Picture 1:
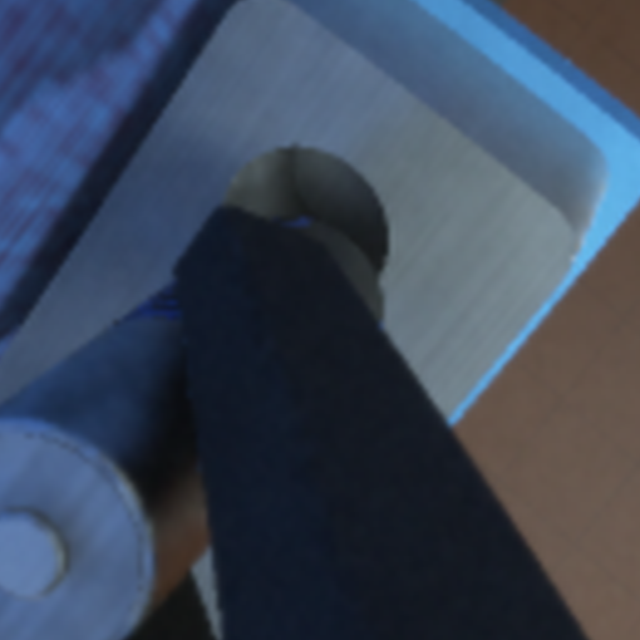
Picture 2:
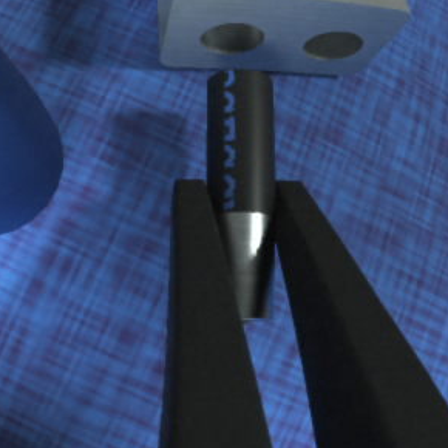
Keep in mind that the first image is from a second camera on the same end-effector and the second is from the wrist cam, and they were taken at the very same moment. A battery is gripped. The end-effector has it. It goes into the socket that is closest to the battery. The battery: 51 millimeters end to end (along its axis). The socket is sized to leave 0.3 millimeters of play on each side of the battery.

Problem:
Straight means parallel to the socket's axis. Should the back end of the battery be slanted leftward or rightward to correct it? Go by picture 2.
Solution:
It should be slanted rightward.
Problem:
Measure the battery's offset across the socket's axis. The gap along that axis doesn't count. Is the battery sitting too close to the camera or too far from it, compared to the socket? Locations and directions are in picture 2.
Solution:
Too close
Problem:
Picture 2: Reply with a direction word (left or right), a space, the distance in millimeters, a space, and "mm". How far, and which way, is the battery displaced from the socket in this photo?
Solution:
right 0.8 mm
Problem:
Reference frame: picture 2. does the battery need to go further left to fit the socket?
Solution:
yes
